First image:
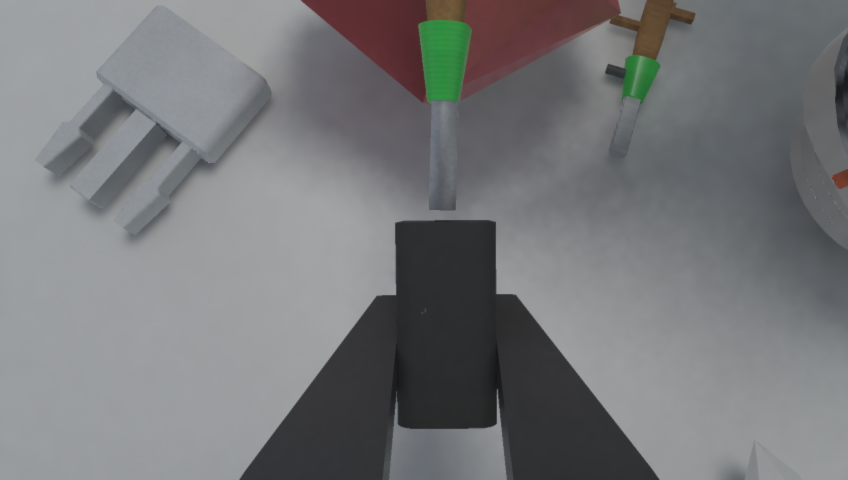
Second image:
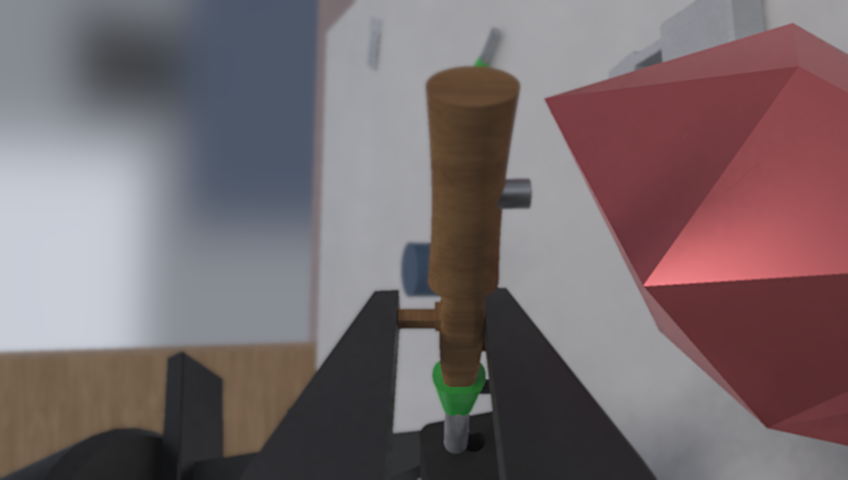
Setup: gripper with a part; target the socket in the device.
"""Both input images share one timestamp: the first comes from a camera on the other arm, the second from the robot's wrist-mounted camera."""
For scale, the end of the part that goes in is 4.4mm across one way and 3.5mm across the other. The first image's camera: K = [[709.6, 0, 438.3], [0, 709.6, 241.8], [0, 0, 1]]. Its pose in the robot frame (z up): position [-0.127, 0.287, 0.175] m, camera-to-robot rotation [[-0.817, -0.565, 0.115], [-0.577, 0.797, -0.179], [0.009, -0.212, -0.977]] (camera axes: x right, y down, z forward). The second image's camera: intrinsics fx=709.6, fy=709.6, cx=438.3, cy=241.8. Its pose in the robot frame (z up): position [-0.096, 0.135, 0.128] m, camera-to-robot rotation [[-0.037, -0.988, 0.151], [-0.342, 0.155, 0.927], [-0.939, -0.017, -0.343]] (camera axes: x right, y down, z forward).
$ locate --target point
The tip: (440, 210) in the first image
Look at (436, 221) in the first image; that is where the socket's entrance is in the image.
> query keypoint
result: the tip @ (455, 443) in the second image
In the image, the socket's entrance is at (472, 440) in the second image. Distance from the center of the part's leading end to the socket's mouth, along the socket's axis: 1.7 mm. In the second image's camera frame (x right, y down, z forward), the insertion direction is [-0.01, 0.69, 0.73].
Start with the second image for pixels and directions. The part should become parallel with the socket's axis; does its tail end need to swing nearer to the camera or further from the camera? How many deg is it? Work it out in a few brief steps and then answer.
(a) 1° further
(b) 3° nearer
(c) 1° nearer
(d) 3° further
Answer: If it were straight, the part would be seen about 28° from end-on
It's seen about 25° from end-on
Its tail end leans 28 - 25 = 3° nearer to the camera, so its tip points further from the camera
Answer: d
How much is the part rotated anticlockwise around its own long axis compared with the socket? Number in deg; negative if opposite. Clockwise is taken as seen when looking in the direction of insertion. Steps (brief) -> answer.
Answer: Across its tip, its midline runs from (444, 443) to (467, 442)
Matched to the socket, that would run from (444, 445) to (466, 440)
So it's rolled about 11° clockwise
Answer: -11
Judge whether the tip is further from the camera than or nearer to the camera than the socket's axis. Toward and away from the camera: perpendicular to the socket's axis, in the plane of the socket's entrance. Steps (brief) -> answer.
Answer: The second image: tip at (455, 443), socket at (472, 440)
The first image: tip at (440, 210), socket at (436, 221)
Let g be the gap along the axis, d the offset away from the second image's camera, and s the offset to the right in the second image
s ≈ -3.3 mm
In the second image it looks -0.8 mm out along the axis: 0.47 g + 0.88 d + 0.02 s = -0.8
In the first image it looks 1.6 mm out along the axis: 1.0 g + 0.02 s = 1.6
Solving: g = 1.7 mm, d = -1.7 mm
Answer: Nearer
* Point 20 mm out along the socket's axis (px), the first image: (434, 83)
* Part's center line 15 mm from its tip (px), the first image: (443, 102)
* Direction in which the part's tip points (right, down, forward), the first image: [-0.03, 1.00, 0.06]
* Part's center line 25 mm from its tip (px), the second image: (459, 375)
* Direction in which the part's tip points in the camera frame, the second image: [0.00, 0.66, 0.75]
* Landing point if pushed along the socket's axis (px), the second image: (455, 447)
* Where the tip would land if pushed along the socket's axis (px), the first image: (440, 221)
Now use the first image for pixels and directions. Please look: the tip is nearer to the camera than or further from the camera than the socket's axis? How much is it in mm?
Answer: 3.6 mm nearer
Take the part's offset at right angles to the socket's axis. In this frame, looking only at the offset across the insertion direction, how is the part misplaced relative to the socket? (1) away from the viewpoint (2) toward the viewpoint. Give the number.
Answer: 2
